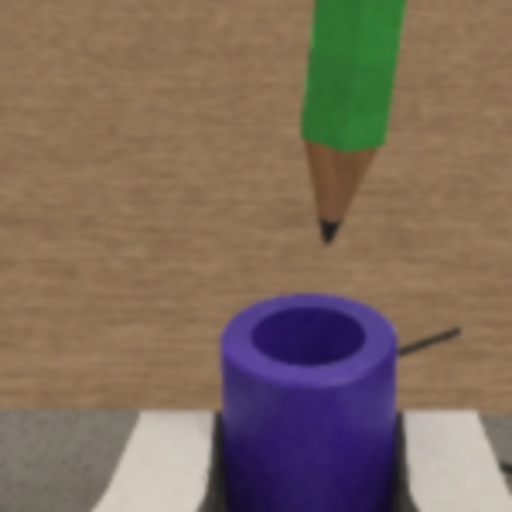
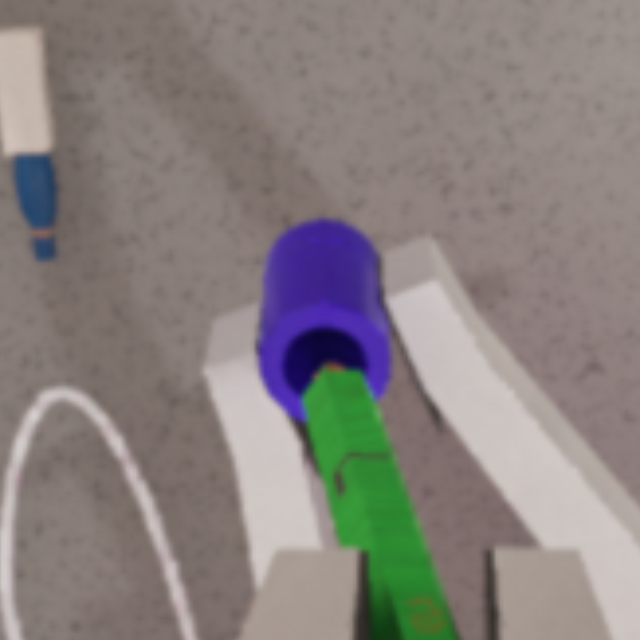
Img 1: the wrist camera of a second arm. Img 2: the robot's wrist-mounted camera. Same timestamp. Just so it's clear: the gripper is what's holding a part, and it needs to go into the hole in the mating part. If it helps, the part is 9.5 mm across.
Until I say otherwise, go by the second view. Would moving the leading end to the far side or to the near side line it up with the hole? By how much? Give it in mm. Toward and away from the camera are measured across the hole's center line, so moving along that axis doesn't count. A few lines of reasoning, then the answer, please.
The second view: leading end at (328, 366), hole at (324, 365)
The first view: leading end at (327, 241), hole at (308, 335)
Let g be the gap along the axis, d the offset away from the second view's camera, and s the offset to the right in the second view
s ≈ 0.4 mm
In the second view it looks 0.1 mm out along the axis: 0.41 g + 0.91 d = 0.1
In the first view it looks 9.7 mm out along the axis: 0.86 g - 0.48 d - 0.2 s = 9.7
Solving: g = 9.1 mm, d = -4.0 mm
Final answer: Far side, 4.0 mm
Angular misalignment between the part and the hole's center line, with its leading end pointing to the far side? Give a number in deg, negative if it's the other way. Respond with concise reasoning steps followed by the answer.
If it were straight, the part would be seen about 24° from end-on
It's seen about 22° from end-on
Its tail end leans 24 - 22 = 2° to the near side, so its leading end points to the far side
Final answer: +2
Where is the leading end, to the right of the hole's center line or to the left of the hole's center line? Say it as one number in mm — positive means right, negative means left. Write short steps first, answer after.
Leading end at (328, 366), hole at (324, 365)
Gap along the axis ≈ 9.2 mm
Pushed straight in, it lands at (327, 339)
Its miss has a component of 3.2 px right
Scale that way ≈ 7.26 px/mm
Offset = 3.2 / 7.26 = 0.4 mm
Final answer: +0.4
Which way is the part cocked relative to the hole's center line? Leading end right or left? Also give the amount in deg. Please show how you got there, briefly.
Leading end at (328, 366)
50 mm back along its center line: (379, 531)
If it were straight, that would be at (331, 554)
The difference has a component of 47.9 px right
At about 9.31 px/mm, that's 47.9 / 9.31 = 5.1 mm
Its tail end leans asin(5.1 / 50) = 6° that way, so its leading end points left
Final answer: Left, 6°
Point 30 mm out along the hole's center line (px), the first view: (307, 63)
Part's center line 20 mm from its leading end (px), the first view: (351, 58)
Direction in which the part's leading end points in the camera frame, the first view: [-0.12, 0.87, 0.48]
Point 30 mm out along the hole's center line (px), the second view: (326, 464)
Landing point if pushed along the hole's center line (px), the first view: (327, 318)
